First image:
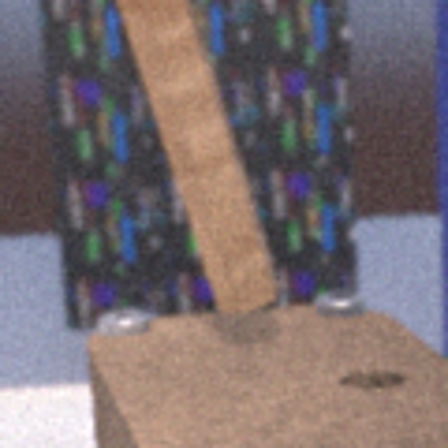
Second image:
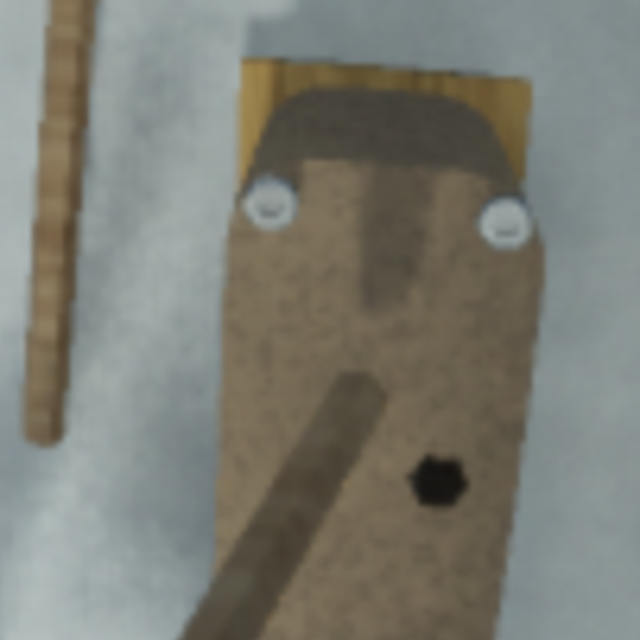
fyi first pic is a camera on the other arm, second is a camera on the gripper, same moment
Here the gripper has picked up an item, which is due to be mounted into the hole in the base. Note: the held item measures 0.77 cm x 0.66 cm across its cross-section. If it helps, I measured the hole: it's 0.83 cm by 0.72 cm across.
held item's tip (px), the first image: (249, 298)
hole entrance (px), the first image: (374, 380)
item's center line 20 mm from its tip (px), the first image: (199, 140)
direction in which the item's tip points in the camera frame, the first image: [0.22, 0.81, 0.54]
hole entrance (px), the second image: (438, 482)
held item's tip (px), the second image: (360, 395)
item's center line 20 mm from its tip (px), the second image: (307, 486)
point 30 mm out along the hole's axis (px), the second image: (447, 596)
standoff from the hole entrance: 7 mm
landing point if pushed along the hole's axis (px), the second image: (361, 374)
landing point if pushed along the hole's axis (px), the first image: (252, 361)
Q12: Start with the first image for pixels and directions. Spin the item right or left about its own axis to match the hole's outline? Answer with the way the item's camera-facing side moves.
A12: left
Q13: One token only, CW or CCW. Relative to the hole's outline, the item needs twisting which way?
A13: CW
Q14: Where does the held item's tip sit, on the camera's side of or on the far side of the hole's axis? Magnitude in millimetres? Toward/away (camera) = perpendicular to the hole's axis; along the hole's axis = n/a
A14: 11 mm to the far side
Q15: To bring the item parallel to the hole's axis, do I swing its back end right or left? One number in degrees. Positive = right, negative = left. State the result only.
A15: 13
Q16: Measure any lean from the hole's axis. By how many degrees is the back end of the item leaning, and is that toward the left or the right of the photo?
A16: 13°, toward the left.
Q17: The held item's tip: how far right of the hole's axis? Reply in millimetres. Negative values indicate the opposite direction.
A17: -14
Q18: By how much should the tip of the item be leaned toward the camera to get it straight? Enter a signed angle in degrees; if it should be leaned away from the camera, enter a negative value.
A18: 14°
